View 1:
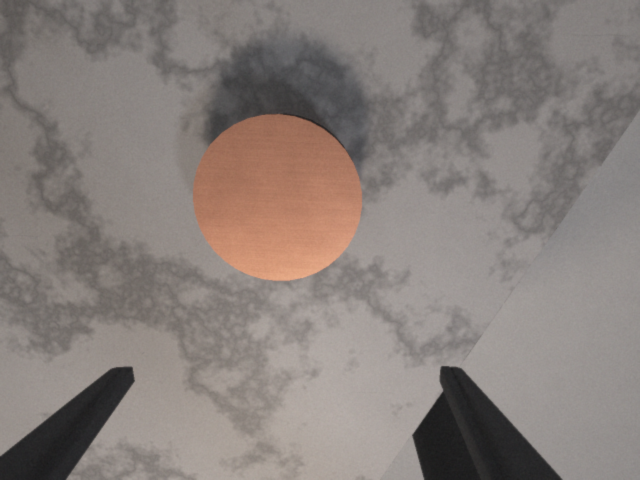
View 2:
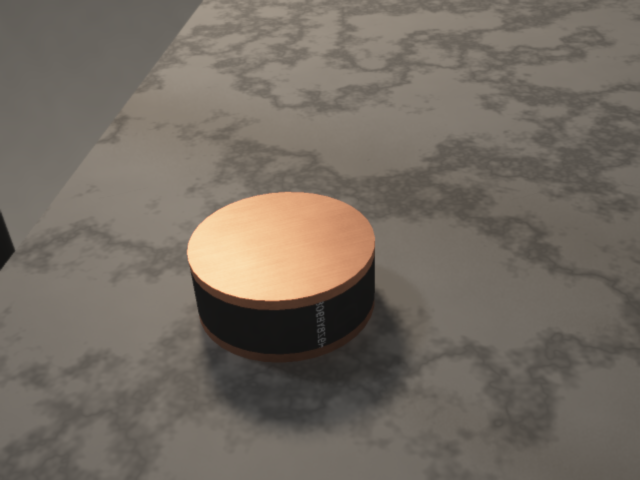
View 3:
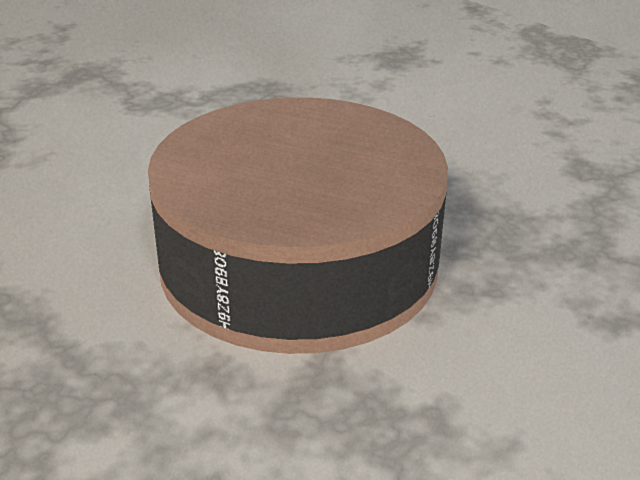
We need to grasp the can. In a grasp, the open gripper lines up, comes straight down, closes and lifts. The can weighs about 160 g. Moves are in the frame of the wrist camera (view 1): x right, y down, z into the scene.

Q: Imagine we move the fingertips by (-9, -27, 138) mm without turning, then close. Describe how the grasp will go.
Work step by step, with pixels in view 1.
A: Open fingertips: (222, 252) and (356, 251)
Their height above the table: 9 mm
Way in: clear.
The fingers overlap it by 26 mm from their tips.
They meet a corner or a slope.
That's too steep for friction to hold.
Answer: It slips out as the fingers close.

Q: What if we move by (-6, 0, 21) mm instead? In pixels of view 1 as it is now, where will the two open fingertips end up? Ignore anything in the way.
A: (144, 351) and (399, 350)

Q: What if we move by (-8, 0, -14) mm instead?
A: (68, 393) and (421, 394)
